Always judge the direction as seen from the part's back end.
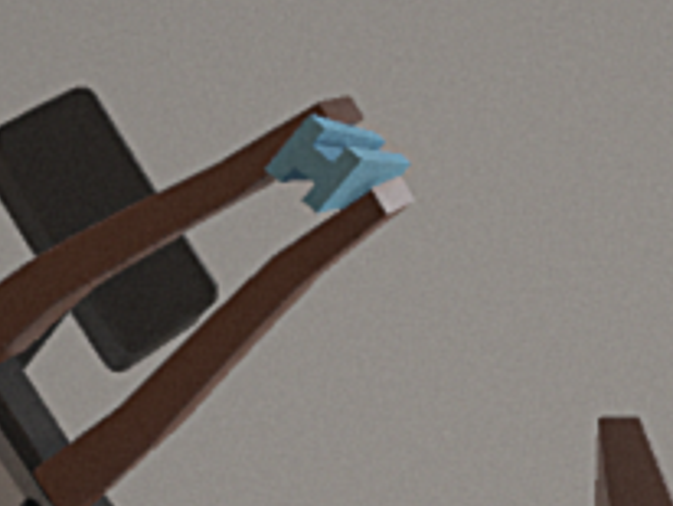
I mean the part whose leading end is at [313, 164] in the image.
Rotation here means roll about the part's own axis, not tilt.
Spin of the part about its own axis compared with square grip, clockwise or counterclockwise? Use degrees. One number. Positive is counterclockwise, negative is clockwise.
-17
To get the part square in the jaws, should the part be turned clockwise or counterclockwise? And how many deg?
counterclockwise, 17 degrees
